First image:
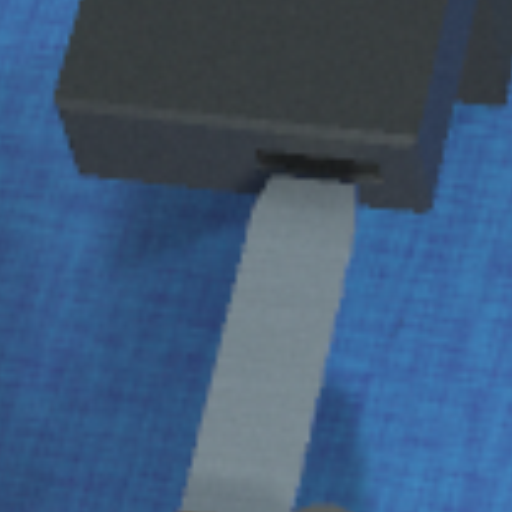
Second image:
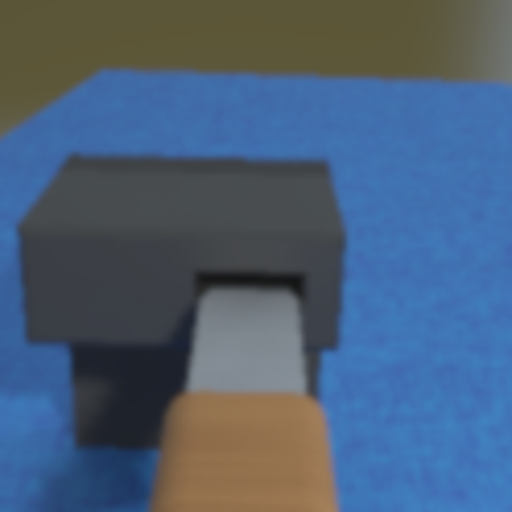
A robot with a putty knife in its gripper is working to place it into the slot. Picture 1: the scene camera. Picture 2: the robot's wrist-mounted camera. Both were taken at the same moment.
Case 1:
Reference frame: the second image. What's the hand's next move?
It's lined up and straight, so slide it straight in.
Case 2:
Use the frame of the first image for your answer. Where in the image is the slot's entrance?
(317, 166)
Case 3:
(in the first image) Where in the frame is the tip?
(313, 181)
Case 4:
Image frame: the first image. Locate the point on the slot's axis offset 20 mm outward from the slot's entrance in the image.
(294, 263)
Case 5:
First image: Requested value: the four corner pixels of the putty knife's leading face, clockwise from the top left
(271, 175), (355, 184), (356, 187), (271, 178)
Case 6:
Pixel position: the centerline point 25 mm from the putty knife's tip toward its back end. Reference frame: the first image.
(284, 304)
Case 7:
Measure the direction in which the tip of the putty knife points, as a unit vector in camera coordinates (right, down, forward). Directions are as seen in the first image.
[0.14, -0.85, 0.51]
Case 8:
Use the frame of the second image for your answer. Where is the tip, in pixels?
(249, 292)
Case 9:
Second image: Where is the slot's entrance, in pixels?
(249, 287)
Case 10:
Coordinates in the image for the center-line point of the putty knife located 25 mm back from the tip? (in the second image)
(248, 333)
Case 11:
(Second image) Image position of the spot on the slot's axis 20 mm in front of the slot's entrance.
(248, 319)
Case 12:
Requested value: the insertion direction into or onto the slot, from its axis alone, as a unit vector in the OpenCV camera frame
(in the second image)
[0.01, -0.50, 0.87]
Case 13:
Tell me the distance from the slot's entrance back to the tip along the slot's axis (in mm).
3
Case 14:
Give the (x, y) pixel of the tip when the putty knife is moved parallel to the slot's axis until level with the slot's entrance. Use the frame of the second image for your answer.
(249, 287)
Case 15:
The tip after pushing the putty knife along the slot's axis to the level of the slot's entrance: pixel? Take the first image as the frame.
(317, 166)
